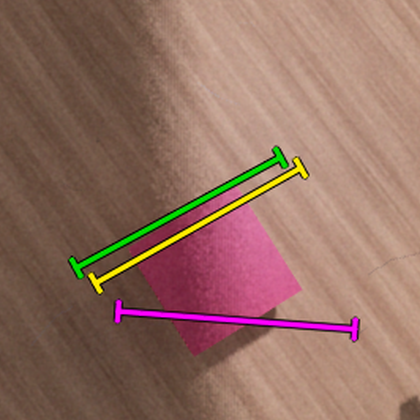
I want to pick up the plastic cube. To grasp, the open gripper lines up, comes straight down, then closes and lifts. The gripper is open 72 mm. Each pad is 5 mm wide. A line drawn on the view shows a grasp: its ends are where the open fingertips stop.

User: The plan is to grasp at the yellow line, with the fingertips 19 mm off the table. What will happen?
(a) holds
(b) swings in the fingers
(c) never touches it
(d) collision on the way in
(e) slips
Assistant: a
